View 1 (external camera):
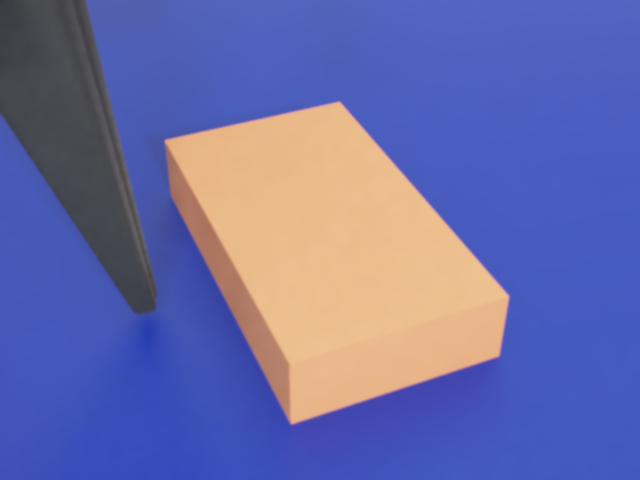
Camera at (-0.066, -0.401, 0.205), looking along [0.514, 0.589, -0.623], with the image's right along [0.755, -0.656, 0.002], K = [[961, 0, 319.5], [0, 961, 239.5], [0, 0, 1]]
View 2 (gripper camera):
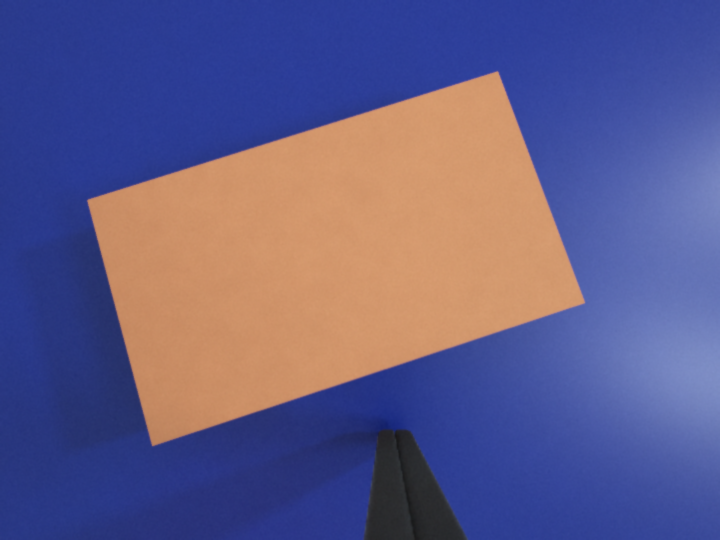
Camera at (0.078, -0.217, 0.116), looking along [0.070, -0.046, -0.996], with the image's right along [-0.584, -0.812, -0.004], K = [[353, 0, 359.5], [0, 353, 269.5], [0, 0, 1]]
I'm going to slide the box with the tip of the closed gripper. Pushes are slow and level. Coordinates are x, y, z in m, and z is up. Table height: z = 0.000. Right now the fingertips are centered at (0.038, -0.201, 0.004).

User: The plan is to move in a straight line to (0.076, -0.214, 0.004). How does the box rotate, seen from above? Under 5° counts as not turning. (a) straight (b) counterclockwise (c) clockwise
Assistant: a
